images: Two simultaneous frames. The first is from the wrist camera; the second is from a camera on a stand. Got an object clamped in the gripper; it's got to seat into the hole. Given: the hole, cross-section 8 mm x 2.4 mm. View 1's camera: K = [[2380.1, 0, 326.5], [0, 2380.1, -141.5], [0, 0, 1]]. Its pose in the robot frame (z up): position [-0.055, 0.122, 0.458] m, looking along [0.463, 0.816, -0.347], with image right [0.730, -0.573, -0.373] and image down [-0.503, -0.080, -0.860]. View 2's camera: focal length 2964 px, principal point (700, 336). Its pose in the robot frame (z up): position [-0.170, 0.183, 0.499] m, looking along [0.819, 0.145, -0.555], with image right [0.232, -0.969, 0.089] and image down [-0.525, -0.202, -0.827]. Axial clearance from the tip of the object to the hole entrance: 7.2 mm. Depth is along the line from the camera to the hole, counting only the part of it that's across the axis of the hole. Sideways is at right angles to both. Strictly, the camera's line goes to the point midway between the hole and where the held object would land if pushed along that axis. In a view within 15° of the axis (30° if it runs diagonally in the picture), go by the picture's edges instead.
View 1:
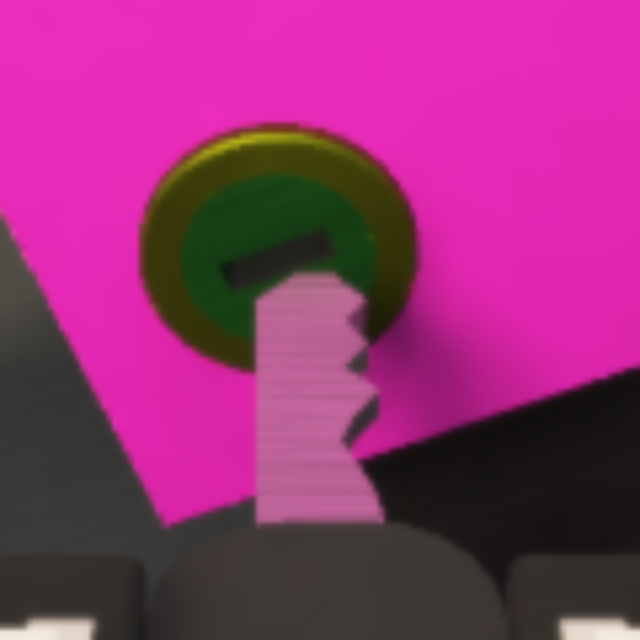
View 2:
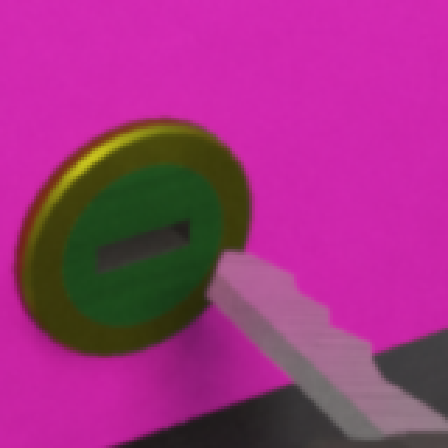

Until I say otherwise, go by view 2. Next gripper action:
Swing the object's tail end 2° toward the camera, pivoting on its tip. Turn it 22° counterclockwise, as seen from its tail end. Move the object 3 mm down in the image and 1 mm toward the camera. Then slide it straight in.
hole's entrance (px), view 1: (278, 260)
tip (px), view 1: (313, 286)
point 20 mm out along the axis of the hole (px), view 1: (274, 431)
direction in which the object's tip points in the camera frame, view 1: [-0.03, -0.41, 0.91]
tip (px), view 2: (231, 265)
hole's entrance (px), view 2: (143, 245)
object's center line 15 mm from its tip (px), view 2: (343, 372)
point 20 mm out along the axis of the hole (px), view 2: (288, 376)
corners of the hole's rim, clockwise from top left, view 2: (95, 247), (190, 217), (190, 244), (96, 274)
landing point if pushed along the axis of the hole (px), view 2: (180, 220)
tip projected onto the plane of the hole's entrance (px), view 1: (313, 230)
